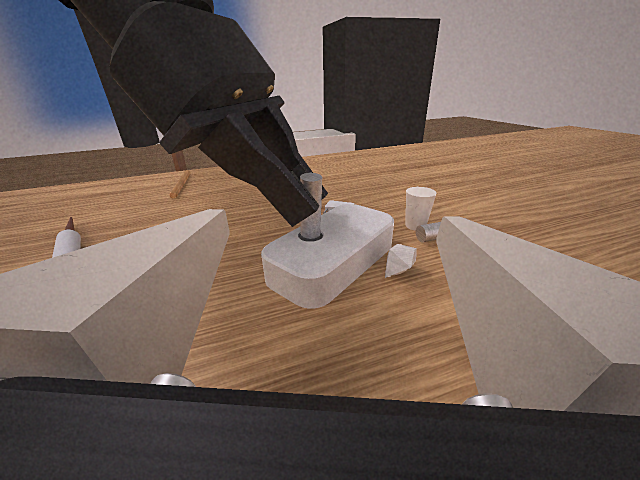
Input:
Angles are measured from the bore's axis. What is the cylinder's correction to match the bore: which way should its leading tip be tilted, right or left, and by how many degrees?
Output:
Right, 3 degrees

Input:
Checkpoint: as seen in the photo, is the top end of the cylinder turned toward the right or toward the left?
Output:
right

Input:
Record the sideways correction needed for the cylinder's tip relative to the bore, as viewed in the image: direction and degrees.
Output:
Right, 3°

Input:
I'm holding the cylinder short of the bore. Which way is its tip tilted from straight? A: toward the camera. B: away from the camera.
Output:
B

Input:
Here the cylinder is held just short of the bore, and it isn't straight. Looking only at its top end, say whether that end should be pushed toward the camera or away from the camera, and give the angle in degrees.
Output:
Away from the camera, 5°
